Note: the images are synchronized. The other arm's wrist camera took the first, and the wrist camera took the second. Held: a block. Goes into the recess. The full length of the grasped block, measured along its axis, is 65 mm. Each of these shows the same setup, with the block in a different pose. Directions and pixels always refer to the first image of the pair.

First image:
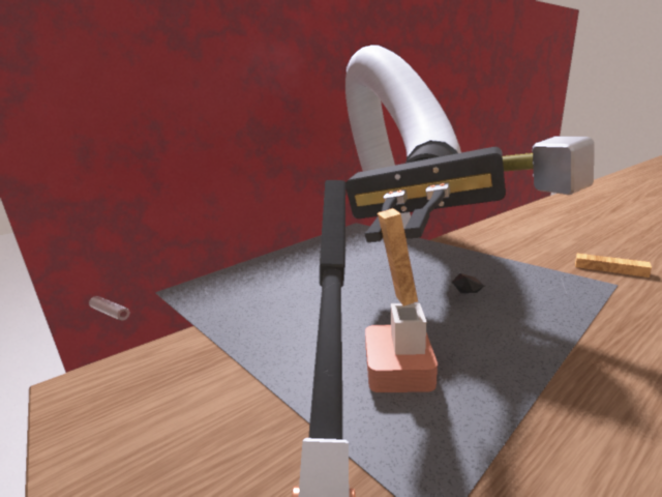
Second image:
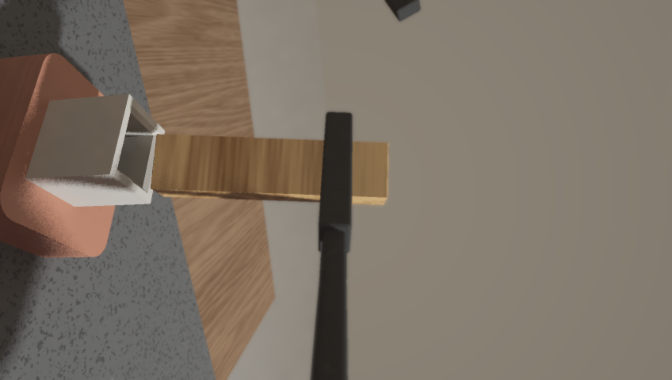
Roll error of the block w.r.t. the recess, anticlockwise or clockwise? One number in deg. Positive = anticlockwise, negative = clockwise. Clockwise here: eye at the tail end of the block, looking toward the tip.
12

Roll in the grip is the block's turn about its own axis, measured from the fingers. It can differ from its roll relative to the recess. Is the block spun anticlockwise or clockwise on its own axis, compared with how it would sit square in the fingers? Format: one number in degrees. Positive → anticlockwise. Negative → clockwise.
31
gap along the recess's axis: 7.5 mm

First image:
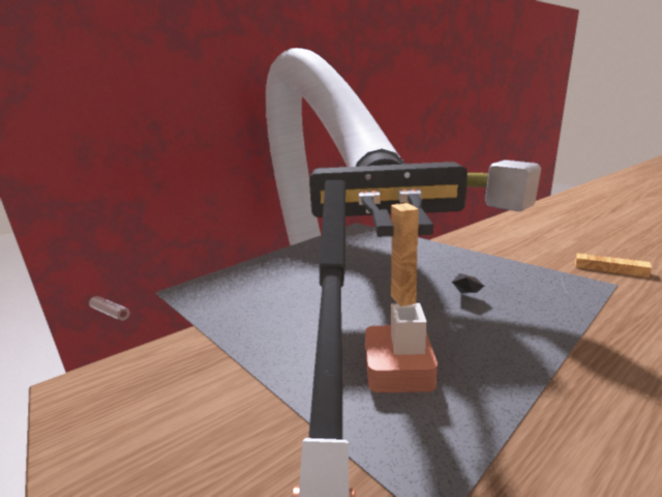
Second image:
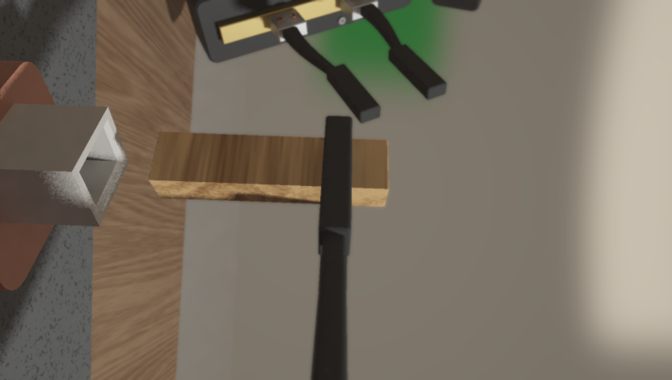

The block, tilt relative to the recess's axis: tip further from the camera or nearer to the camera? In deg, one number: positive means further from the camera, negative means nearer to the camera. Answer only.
0

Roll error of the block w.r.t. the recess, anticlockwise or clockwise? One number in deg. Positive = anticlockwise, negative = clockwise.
16

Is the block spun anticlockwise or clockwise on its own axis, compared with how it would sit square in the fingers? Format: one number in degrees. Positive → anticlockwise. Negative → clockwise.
16
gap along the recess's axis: 12.9 mm

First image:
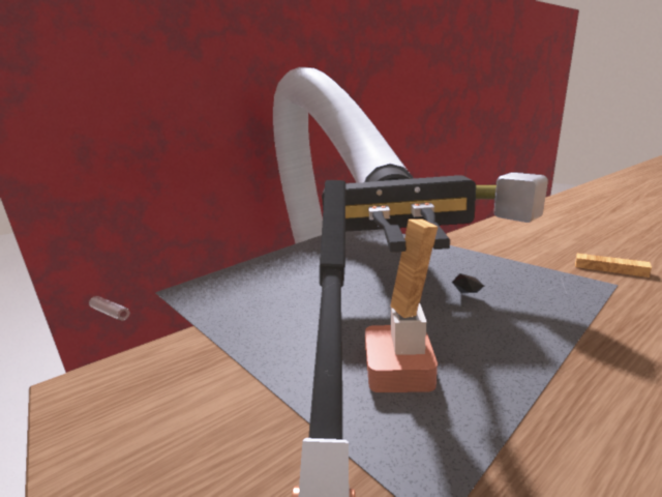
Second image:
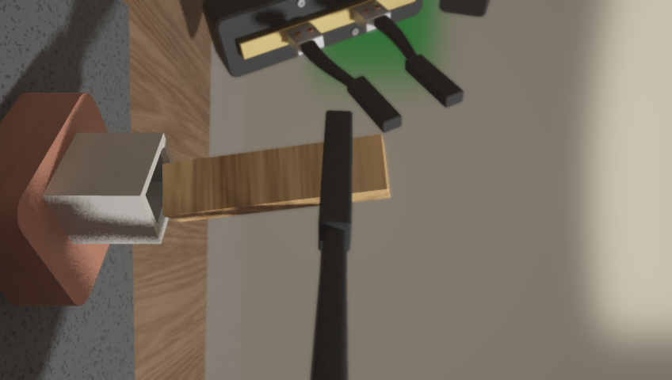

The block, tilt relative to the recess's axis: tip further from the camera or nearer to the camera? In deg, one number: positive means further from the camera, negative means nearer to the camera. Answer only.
-2

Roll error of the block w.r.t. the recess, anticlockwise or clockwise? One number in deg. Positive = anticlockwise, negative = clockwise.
30

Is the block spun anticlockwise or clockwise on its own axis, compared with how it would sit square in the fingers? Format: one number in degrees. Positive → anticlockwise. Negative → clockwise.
30
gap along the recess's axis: 1.7 mm

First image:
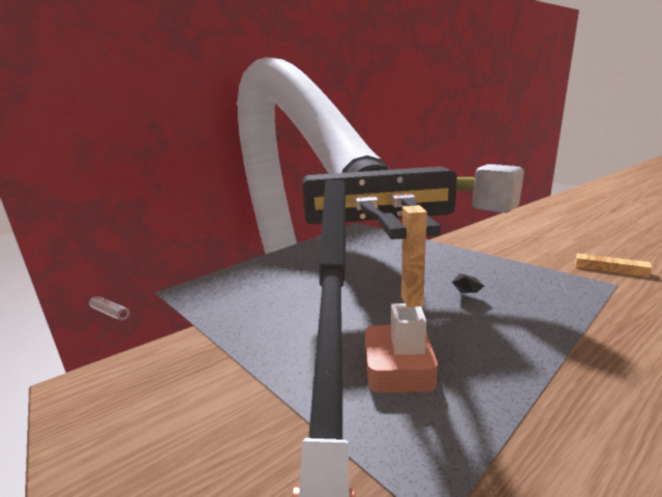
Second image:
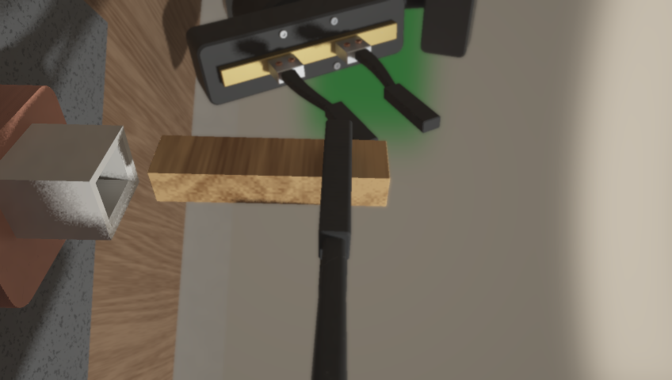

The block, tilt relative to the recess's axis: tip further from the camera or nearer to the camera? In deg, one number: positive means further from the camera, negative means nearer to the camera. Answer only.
0

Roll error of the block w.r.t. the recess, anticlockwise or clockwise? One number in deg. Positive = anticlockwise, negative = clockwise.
6

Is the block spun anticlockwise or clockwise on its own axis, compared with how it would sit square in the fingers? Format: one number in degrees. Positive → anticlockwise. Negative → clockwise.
-1
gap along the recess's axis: 11.0 mm

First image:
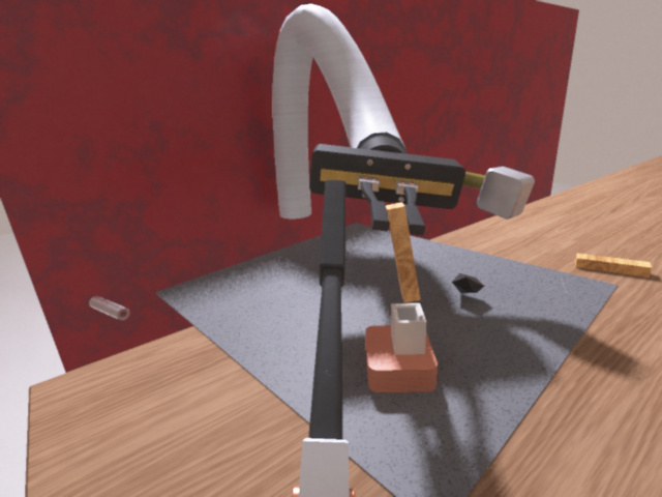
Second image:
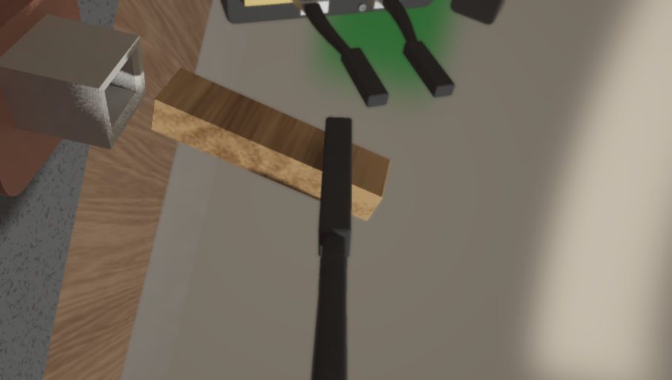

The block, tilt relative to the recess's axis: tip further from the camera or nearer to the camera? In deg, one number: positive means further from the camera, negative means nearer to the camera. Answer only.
-4

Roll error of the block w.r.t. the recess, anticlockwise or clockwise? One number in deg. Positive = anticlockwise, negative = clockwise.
-1

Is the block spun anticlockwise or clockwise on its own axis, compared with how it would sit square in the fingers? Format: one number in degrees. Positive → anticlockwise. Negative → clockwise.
-2
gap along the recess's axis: 11.8 mm
